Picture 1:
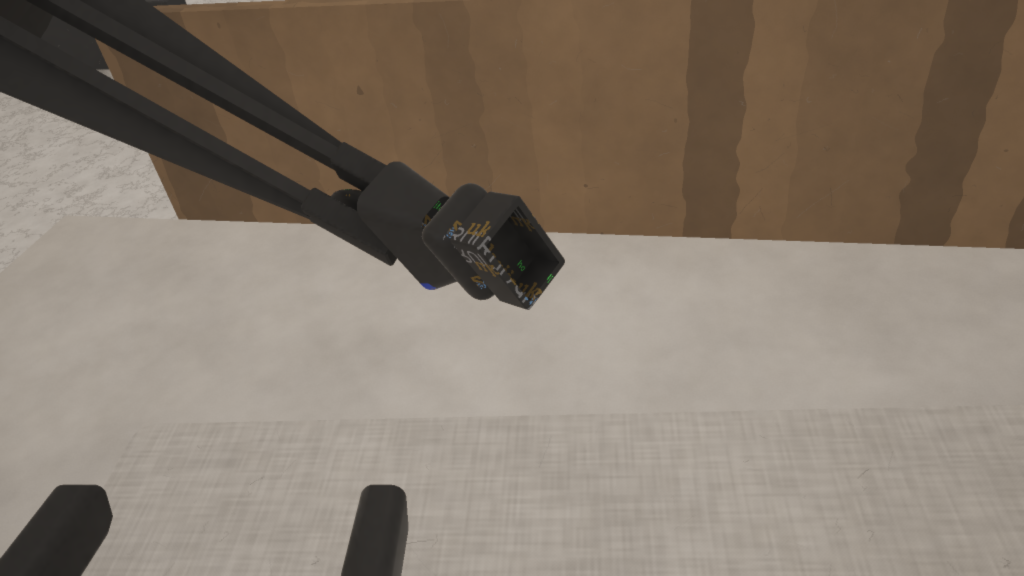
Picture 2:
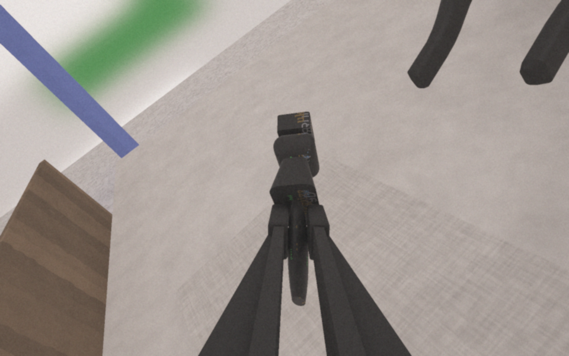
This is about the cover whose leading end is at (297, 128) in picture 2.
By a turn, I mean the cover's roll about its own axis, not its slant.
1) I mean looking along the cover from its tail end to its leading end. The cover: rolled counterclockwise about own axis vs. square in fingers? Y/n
Yes
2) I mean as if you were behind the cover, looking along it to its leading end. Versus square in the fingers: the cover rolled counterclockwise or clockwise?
Counterclockwise
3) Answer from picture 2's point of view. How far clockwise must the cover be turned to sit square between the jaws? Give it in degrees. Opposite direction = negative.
10
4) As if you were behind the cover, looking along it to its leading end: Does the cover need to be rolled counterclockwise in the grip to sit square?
No
